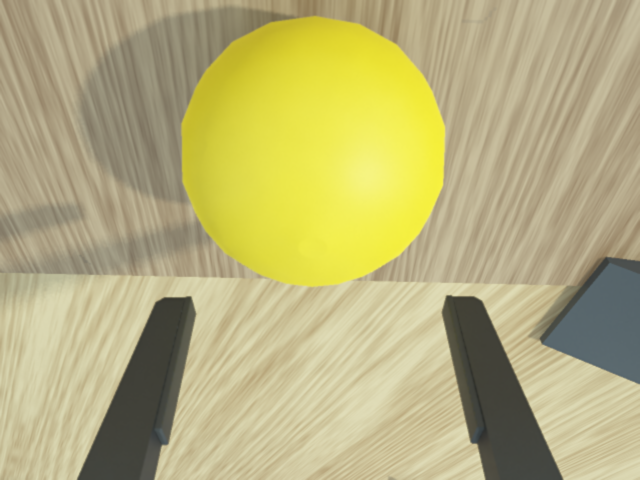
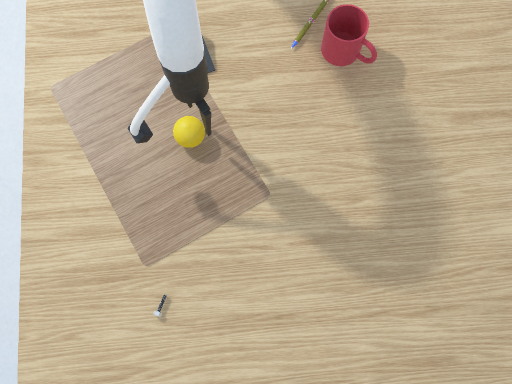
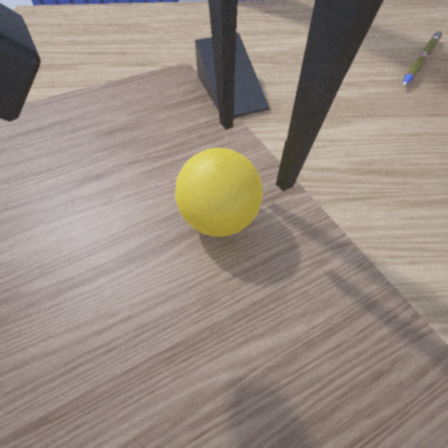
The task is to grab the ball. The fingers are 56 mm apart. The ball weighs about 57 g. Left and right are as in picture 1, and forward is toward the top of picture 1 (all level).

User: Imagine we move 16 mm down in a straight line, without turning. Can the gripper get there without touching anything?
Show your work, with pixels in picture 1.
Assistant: Path of the gripper's tip: (318, 303) to (318, 252)
Height above the table: 49 mm to 33 mm
Nothing is in the way.
Answer: Yes.
